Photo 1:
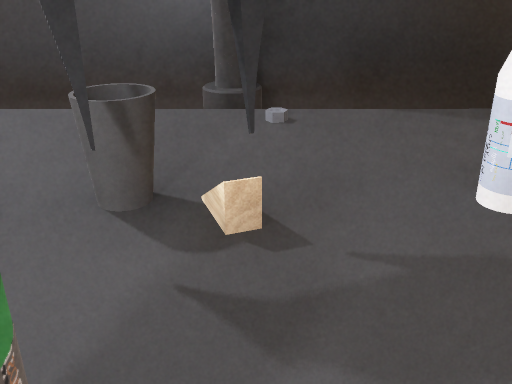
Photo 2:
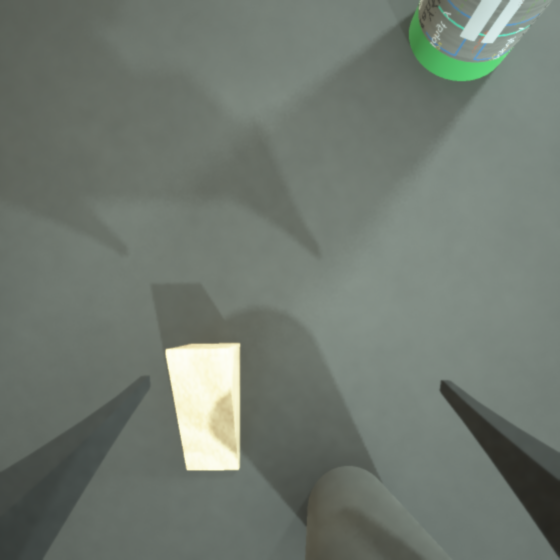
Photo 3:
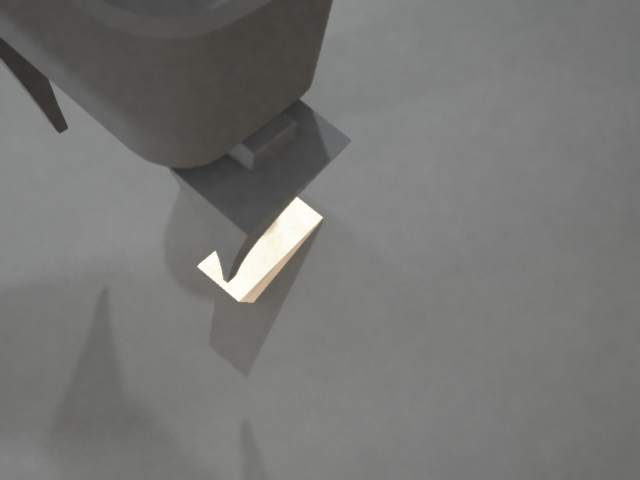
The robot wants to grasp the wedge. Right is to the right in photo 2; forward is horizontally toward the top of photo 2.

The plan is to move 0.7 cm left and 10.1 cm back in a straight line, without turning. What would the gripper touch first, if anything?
The cup
